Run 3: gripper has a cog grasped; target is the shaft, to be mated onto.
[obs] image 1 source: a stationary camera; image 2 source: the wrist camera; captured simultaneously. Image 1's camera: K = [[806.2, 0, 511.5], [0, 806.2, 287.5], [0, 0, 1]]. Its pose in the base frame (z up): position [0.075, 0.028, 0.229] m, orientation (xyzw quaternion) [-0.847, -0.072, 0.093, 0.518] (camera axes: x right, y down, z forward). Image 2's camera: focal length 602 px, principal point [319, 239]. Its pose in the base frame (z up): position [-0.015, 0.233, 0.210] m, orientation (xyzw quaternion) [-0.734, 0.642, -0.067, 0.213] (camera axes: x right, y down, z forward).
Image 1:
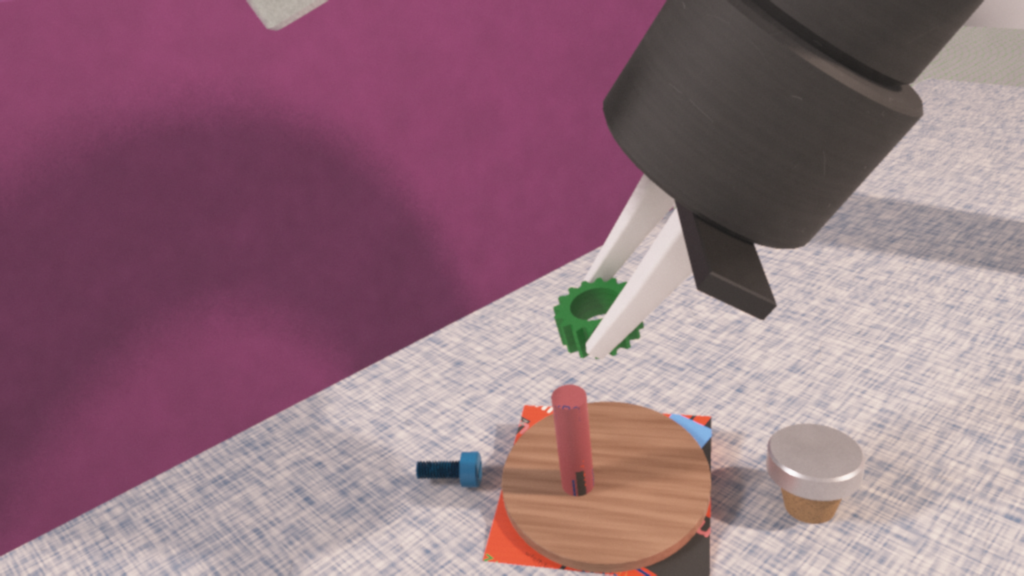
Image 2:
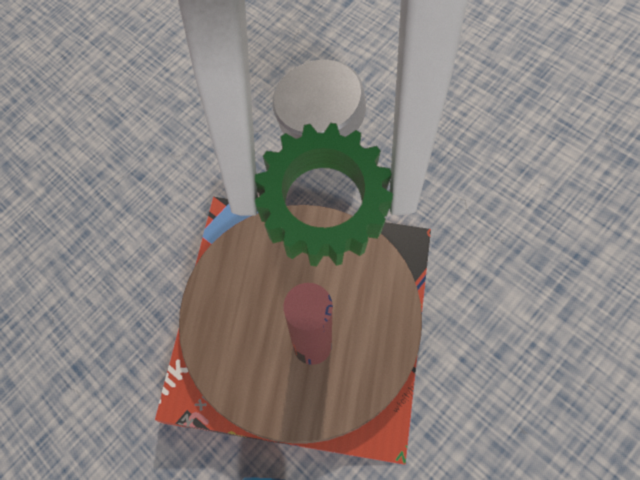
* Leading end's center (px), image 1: [602, 330]
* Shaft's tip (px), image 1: [568, 396]
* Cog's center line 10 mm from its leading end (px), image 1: [595, 307]
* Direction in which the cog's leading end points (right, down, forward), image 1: [0.26, 0.78, 0.56]
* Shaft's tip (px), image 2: [308, 306]
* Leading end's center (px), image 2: [323, 204]
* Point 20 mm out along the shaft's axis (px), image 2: [305, 282]
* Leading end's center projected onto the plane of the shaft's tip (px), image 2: [324, 257]
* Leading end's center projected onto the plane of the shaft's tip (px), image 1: [607, 402]

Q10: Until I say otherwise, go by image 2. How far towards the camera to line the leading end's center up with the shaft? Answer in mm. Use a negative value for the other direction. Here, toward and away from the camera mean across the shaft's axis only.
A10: 13

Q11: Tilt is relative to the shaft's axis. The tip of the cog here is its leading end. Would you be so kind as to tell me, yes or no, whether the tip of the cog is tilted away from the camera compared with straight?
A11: Yes

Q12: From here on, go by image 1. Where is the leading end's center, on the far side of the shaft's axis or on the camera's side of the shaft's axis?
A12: Camera's side

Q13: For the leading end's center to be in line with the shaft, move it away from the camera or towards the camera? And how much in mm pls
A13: 5 mm away
